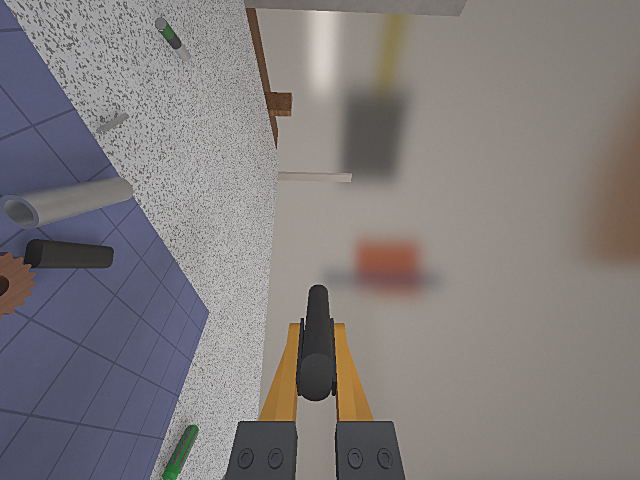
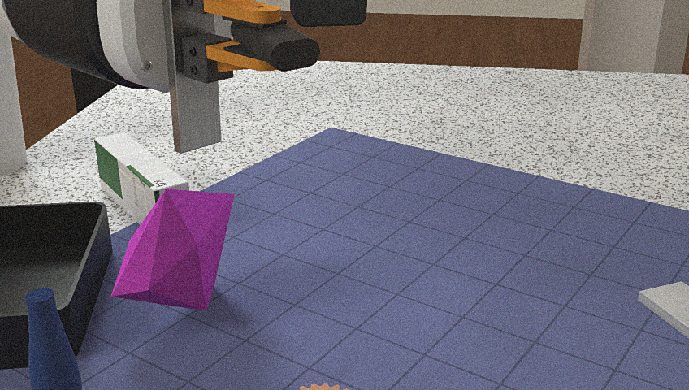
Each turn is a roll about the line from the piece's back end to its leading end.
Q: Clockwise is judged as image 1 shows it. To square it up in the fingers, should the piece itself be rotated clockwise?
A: No
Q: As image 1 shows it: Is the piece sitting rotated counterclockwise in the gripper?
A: No
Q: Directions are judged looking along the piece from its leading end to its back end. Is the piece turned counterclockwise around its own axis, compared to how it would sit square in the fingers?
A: Yes
